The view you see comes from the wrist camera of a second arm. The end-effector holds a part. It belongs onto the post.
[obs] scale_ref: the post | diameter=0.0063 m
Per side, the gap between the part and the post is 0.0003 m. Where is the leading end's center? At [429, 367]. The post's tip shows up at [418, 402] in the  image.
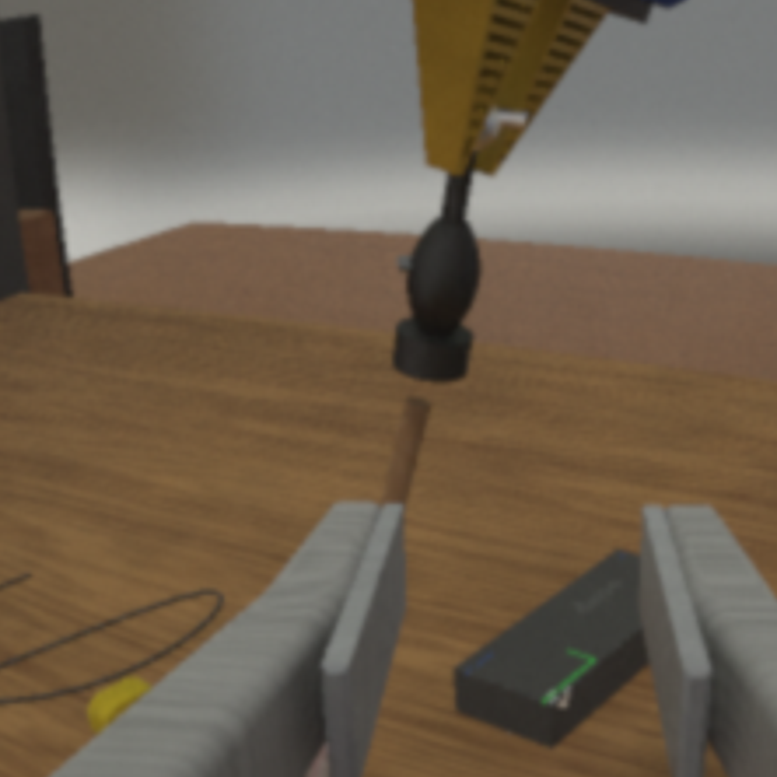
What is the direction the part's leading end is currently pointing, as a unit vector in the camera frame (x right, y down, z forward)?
[-0.18, 0.88, 0.43]

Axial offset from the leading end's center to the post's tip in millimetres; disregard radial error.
9.4 mm

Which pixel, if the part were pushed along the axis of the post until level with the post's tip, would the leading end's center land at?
[419, 404]

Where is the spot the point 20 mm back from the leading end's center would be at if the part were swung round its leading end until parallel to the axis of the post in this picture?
[450, 286]

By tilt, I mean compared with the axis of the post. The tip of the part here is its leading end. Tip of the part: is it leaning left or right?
Right.

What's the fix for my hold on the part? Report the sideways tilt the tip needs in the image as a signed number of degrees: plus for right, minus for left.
-5.4°

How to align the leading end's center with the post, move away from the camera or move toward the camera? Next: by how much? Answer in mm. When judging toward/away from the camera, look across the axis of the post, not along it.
Unclear from this view: somewhere between 6.0 mm toward and 6.0 mm away. A closer look or another angle would help.
